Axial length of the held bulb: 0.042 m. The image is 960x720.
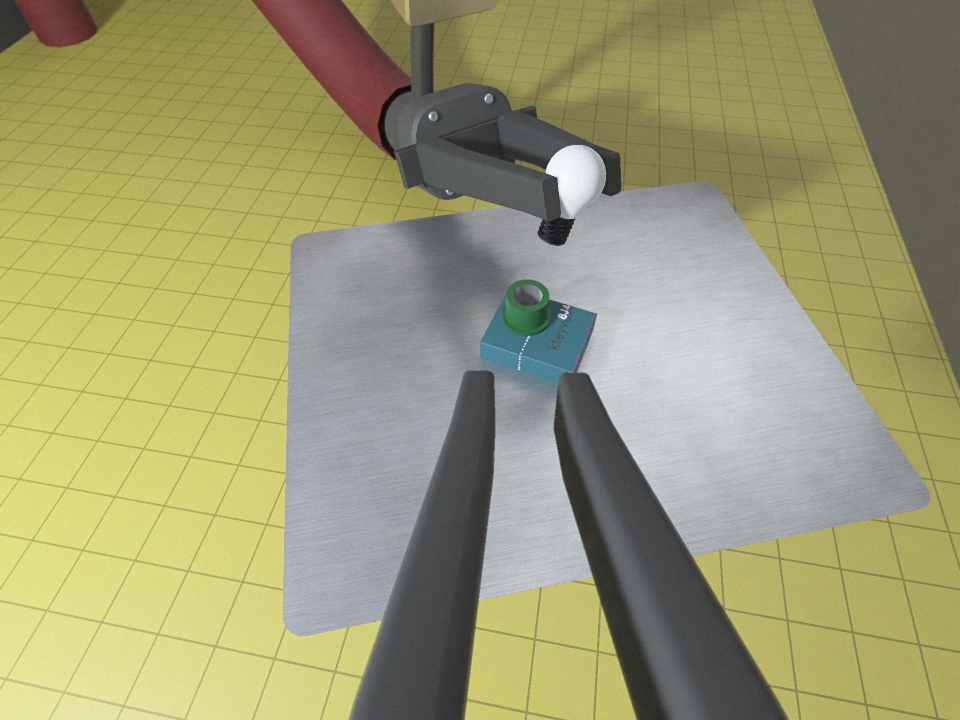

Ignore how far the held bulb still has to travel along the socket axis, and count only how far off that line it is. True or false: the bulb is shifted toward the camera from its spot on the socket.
True
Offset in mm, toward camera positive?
2.4 mm
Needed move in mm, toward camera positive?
-2.4 mm
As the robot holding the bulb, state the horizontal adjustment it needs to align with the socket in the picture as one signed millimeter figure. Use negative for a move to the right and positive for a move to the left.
+8.6 mm
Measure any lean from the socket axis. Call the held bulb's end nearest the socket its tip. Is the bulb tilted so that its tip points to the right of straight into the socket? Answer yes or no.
no
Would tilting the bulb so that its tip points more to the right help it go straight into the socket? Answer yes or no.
yes
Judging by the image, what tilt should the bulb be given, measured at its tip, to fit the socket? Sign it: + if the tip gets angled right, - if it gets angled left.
14°
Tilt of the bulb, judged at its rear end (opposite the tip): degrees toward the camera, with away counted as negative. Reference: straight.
-14°
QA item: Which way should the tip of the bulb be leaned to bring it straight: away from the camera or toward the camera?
The tip should be leaned 14° away from the camera.
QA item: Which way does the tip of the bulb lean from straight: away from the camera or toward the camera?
The tip leans 14° toward the camera.
